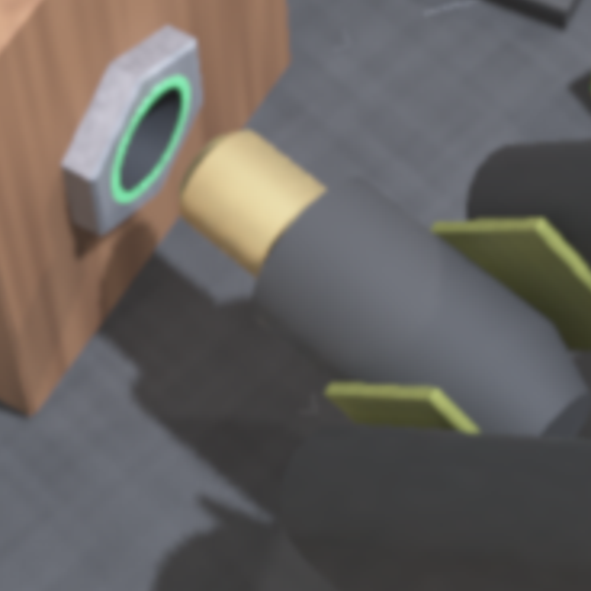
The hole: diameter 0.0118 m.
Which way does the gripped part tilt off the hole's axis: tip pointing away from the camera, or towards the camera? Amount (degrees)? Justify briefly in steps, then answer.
If it were straight, the gripped part would be seen about 71° from end-on
It's seen about 67° from end-on
Its back end leans 71 - 67 = 4° towards the camera, so its tip points away from the camera
=> 4 degrees away
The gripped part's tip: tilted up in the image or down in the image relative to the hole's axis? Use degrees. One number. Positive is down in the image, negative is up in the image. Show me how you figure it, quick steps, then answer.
Tip at [207, 167]
30 mm back along its center line: [435, 348]
If it were straight, that would be at [472, 302]
The difference has a component of 57.4 px down in the image
At about 10.56 px/mm, that's 57.4 / 10.56 = 5.4 mm
Its back end leans asin(5.4 / 30) = 10° that way, so its tip points up in the image
=> -10
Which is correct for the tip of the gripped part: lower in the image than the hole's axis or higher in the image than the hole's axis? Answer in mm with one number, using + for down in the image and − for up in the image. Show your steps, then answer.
Tip at [207, 167], hole at [151, 139]
Gap along the axis ≈ 6.6 mm
Pushed straight in, it lands at [151, 138]
Its miss has a component of 0.6 px up in the image
Scale that way ≈ 10.08 px/mm
Offset = 0.6 / 10.08 = 0.1 mm
=> -0.1
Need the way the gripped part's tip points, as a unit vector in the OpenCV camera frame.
[-0.74, -0.55, 0.39]
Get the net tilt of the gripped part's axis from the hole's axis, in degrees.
12
